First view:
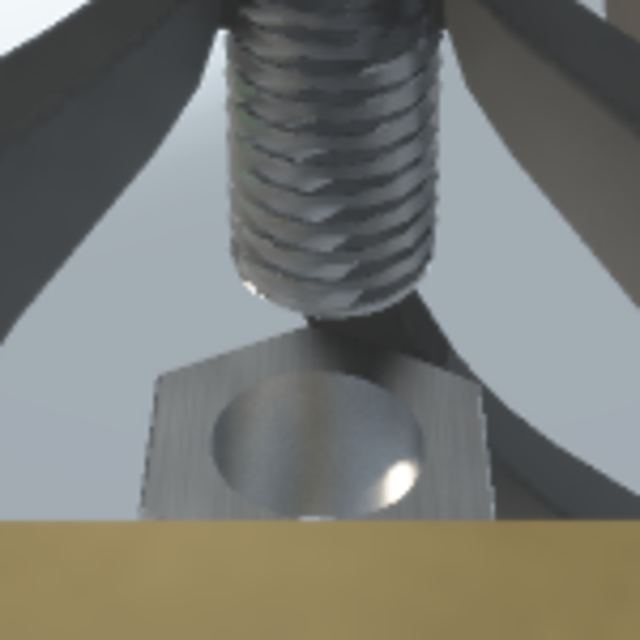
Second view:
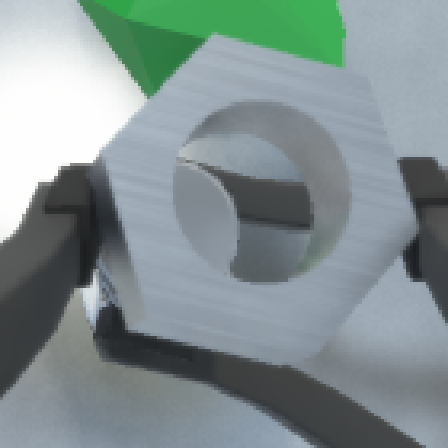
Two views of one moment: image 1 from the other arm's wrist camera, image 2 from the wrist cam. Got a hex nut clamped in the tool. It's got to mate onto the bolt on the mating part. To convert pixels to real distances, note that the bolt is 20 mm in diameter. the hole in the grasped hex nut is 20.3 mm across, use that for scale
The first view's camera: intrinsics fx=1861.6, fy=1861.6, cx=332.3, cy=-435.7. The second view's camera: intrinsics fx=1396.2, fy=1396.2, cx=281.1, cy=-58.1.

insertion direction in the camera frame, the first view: [0.00, -0.94, -0.35]
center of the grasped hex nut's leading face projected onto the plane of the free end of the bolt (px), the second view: [223, 233]
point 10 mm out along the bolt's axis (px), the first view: [333, 331]
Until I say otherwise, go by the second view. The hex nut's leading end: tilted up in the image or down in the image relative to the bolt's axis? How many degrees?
0°
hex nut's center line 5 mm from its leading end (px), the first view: [316, 487]
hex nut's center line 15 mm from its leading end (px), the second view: [259, 193]
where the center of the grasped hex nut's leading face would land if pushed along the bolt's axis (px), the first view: [317, 305]
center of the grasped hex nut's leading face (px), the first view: [318, 442]
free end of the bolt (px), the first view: [333, 248]
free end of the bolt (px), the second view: [165, 231]
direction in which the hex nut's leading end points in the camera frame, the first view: [0.03, -0.97, -0.23]
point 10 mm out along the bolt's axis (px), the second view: [168, 219]
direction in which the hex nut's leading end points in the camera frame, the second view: [-0.23, 0.34, 0.91]
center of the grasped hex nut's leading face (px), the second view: [232, 214]
